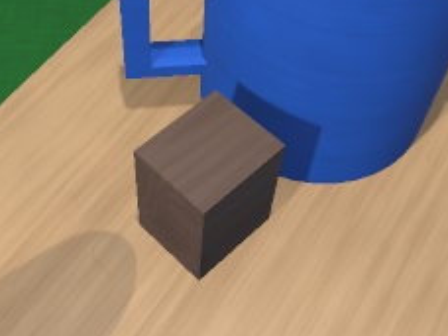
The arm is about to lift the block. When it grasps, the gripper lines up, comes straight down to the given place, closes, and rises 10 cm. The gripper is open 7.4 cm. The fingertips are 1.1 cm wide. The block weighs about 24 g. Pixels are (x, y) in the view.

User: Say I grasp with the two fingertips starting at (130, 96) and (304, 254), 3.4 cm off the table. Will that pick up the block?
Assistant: Yes.
